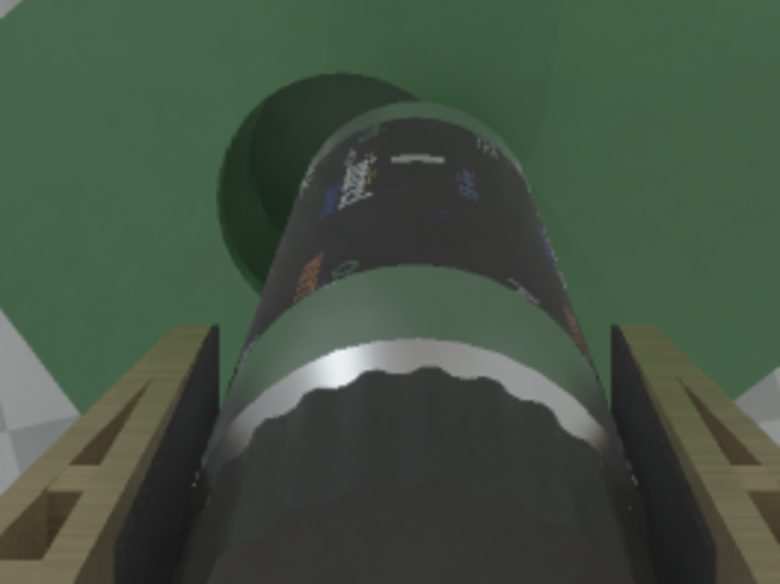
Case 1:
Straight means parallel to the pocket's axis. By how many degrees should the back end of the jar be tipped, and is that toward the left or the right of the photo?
5°, toward the left.
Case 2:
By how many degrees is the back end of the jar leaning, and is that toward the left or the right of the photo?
5°, toward the right.
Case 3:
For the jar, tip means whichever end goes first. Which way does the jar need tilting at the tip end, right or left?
Right
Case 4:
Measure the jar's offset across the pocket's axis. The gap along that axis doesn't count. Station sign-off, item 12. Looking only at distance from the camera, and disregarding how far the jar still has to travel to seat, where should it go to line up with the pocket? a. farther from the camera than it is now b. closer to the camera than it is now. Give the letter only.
a
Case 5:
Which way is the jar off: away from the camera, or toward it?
toward
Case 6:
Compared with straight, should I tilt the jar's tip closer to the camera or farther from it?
Closer to the camera.
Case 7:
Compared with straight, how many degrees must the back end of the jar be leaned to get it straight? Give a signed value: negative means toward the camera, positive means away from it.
+2°
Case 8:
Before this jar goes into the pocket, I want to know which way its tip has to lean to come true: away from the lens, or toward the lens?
Toward the lens
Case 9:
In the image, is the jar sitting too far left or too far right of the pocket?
Right
